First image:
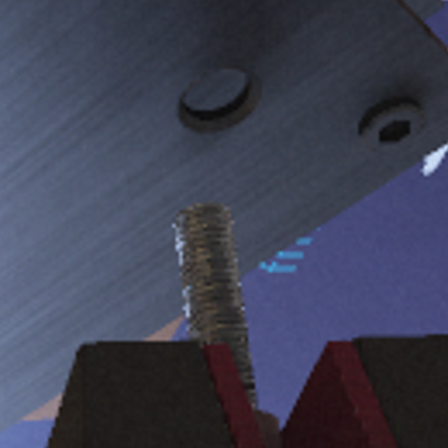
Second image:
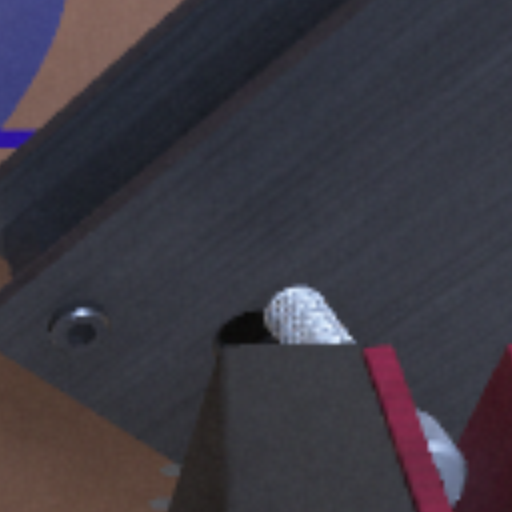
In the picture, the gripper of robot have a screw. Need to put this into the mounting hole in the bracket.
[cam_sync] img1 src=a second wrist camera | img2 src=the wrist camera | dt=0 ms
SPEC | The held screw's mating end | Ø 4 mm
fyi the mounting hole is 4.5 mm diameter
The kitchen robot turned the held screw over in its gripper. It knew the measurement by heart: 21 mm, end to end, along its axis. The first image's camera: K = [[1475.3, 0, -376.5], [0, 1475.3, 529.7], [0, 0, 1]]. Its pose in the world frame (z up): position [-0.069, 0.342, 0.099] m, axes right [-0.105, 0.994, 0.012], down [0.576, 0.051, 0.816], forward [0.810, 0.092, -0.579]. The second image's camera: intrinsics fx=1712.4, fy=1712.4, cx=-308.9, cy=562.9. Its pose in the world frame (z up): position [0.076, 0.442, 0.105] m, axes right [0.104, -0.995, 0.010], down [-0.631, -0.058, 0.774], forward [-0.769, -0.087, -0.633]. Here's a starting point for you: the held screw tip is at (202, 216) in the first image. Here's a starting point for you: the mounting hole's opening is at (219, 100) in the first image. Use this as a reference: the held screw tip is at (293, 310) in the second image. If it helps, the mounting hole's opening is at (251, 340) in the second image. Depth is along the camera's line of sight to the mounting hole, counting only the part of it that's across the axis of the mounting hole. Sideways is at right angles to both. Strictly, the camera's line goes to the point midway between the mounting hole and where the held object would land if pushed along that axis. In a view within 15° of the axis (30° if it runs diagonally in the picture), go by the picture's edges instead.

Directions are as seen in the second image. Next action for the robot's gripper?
Tilt the screw's back end 8° to the left and 11° away from the viewer, pivoting on its leading end. Shift the screw 3.2 mm to the left and 6.1 mm away from the viewer. Then push it straight in.
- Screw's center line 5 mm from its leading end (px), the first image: (210, 274)
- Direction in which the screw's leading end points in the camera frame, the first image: [0.03, -0.93, 0.37]
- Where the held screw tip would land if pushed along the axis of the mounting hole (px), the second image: (278, 267)
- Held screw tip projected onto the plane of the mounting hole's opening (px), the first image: (188, 175)
